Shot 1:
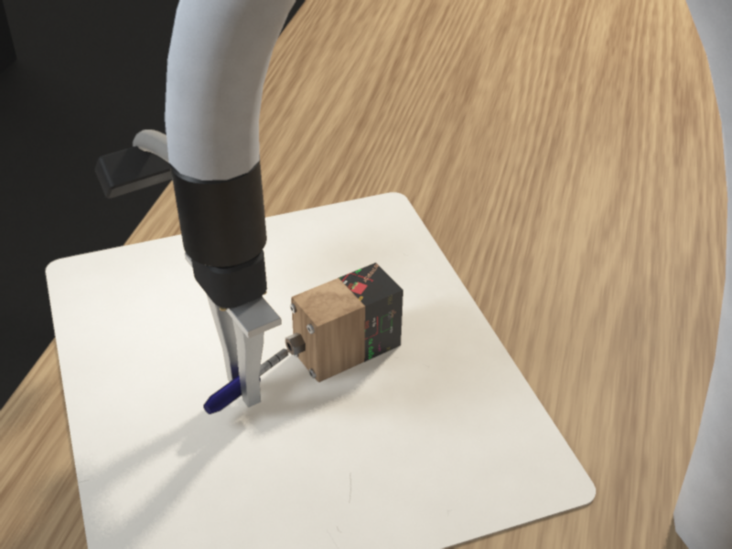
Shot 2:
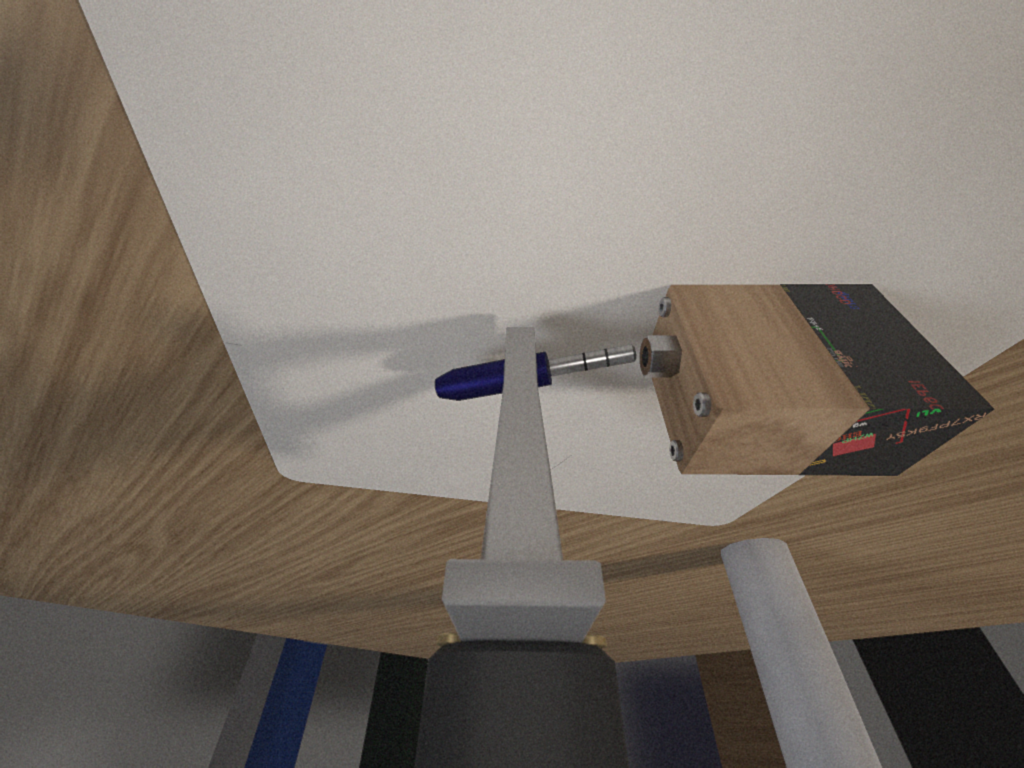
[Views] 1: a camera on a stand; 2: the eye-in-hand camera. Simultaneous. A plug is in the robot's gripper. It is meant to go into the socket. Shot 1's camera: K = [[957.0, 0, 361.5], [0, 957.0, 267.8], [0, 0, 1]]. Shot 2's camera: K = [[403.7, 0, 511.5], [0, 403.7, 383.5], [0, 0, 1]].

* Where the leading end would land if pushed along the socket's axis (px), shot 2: [643, 352]
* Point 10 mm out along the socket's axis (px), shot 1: [276, 352]
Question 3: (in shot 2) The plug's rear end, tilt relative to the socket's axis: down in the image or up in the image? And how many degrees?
Down, 10.7°
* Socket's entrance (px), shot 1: [289, 346]
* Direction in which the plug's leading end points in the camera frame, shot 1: [0.67, -0.47, 0.57]
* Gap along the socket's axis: 3 mm
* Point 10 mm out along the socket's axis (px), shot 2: [615, 356]
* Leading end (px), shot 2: [635, 352]
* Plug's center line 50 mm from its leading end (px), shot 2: [494, 378]
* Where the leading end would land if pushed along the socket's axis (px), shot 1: [289, 349]
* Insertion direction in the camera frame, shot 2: [1.00, 0.00, -0.01]
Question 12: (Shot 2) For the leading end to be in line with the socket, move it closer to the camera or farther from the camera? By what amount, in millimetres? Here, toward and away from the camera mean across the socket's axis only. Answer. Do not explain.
Closer, 2 mm
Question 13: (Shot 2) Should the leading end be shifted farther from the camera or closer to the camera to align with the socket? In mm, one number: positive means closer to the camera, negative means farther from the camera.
2
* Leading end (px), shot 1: [286, 351]
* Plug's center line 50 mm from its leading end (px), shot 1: [232, 391]
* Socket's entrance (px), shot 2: [645, 356]
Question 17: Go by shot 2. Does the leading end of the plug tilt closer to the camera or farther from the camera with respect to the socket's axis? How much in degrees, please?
Closer, 10.8°
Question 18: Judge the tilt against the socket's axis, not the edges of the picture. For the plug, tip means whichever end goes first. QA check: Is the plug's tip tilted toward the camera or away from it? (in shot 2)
The tip is tilted 10.8° toward the camera.
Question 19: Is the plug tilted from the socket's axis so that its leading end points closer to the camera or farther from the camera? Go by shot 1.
Farther
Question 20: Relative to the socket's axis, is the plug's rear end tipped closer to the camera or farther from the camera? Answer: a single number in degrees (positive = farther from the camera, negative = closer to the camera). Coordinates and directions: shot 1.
-10.2
